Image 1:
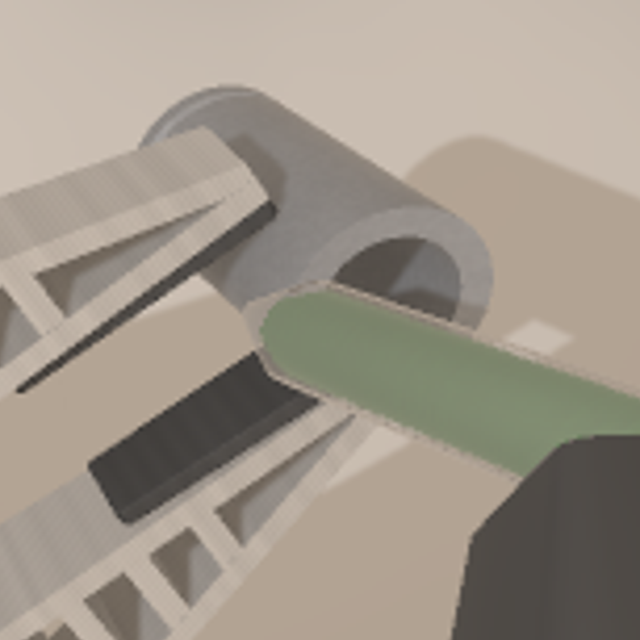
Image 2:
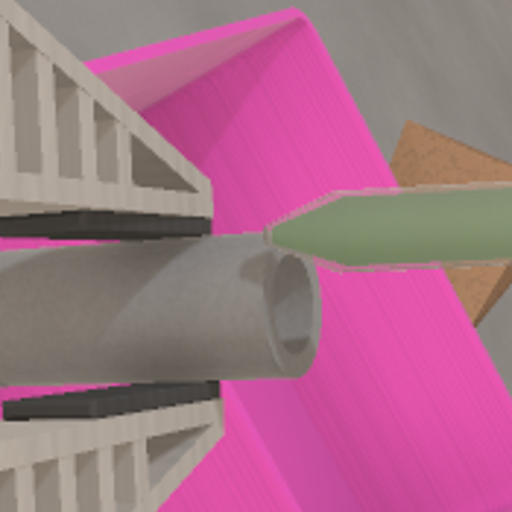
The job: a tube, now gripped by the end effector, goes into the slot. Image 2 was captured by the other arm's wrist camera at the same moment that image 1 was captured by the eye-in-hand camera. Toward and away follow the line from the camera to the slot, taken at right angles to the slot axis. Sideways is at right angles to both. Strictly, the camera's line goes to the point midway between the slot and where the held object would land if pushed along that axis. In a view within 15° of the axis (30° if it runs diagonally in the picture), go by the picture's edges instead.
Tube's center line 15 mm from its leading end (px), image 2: (412, 228)
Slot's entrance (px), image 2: (293, 304)
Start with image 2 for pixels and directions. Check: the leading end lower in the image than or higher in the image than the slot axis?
Higher
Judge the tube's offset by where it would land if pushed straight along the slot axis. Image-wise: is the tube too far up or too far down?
Too far up
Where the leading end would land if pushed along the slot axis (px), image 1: (250, 308)
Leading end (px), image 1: (254, 312)
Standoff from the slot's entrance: 1 mm
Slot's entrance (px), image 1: (389, 303)
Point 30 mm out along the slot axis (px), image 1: (587, 456)
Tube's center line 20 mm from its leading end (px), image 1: (412, 373)
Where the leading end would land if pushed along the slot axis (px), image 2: (257, 236)
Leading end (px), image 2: (265, 235)
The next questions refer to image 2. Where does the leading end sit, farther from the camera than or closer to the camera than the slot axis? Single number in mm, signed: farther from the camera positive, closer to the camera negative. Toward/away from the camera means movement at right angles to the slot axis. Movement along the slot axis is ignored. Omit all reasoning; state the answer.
-8
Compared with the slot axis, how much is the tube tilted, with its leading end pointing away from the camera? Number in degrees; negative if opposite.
-12
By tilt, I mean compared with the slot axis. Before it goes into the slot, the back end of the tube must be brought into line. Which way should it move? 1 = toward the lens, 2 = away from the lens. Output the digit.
1
